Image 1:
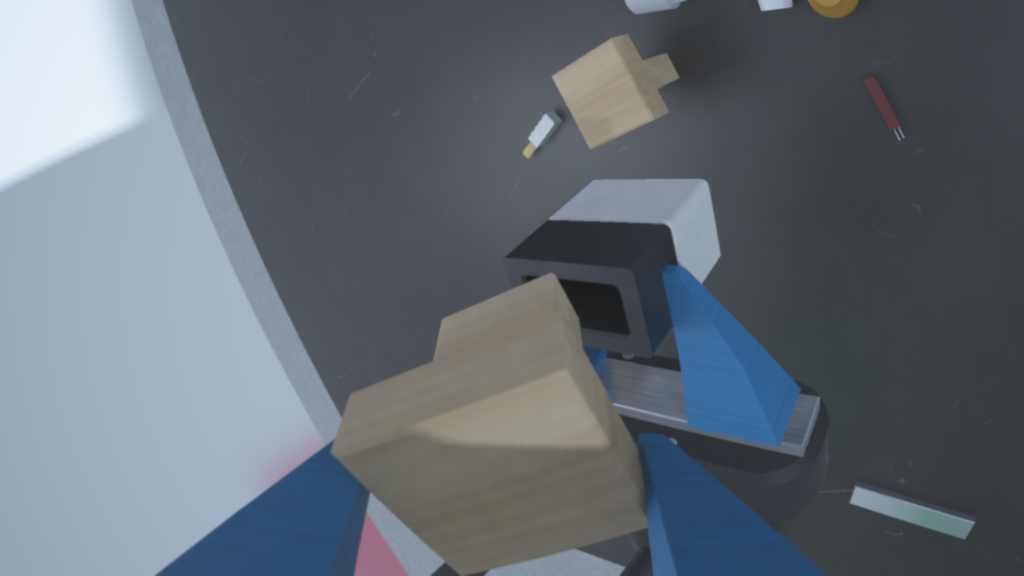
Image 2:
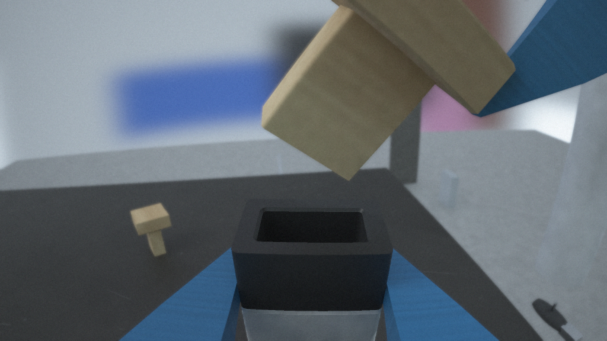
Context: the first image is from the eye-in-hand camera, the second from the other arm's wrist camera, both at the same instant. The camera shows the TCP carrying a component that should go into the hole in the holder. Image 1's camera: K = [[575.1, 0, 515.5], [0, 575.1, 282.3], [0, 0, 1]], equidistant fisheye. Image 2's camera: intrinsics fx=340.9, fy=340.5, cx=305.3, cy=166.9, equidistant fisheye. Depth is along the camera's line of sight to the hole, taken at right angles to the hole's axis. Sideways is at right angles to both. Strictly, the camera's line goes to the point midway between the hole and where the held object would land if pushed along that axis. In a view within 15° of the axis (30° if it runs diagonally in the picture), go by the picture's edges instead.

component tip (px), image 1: [510, 320]
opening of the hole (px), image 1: [574, 306]
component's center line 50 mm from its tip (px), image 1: [503, 475]
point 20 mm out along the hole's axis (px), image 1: [533, 350]
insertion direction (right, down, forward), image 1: [0.59, -0.55, 0.59]
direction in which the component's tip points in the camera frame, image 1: [0.02, -0.52, 0.86]
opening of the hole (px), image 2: [312, 223]
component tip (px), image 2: [305, 142]
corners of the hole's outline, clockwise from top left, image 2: [263, 208], [361, 209], [368, 240], [255, 239]
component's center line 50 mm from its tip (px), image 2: [414, 11]
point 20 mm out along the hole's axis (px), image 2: [312, 163]
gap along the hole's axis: 21.8 mm
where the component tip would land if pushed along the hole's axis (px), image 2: [305, 205]
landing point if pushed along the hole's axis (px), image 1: [557, 273]

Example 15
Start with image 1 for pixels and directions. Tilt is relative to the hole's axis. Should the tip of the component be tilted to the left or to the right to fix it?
The tip should be tilted to the right.

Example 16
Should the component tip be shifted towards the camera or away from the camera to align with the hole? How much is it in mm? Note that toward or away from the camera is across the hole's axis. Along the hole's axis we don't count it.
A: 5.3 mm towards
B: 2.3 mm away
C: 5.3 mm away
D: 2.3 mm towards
C

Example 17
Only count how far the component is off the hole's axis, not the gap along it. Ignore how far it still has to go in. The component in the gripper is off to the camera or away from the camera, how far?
To the camera, 5.3 mm.

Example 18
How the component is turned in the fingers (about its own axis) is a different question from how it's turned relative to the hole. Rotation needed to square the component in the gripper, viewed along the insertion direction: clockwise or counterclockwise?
Clockwise

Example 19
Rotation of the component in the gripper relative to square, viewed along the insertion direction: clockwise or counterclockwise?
Counterclockwise

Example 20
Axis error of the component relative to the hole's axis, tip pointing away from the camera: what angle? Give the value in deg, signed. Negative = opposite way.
29

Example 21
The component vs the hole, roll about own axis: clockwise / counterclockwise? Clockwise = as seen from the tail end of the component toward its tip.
counterclockwise

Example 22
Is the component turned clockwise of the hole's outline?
No.

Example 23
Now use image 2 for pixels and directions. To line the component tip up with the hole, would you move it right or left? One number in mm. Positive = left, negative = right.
-2.0

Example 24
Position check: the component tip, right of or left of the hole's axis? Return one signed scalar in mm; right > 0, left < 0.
-2.0
